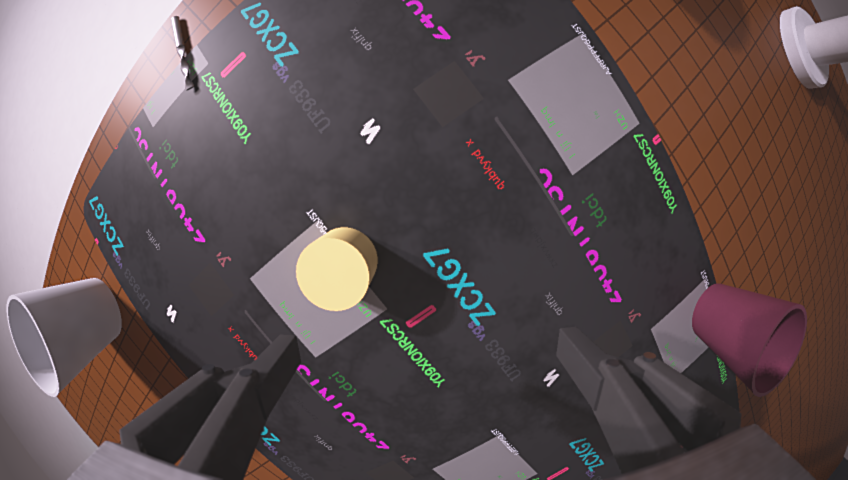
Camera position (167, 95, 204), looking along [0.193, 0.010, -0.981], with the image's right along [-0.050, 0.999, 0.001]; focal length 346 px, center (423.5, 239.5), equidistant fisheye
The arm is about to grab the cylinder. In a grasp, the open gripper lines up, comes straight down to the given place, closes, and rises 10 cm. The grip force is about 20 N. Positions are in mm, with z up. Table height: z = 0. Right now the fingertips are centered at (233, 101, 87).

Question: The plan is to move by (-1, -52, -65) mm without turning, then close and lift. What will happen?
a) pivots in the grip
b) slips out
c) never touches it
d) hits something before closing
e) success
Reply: e

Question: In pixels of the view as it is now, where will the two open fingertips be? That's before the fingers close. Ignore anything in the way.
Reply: (254, 286) and (427, 285)

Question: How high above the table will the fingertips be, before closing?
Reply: 22 mm

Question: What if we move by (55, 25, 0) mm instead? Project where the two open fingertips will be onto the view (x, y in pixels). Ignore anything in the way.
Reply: (363, 451) and (579, 436)

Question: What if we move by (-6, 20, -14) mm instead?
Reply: (353, 327) and (589, 316)
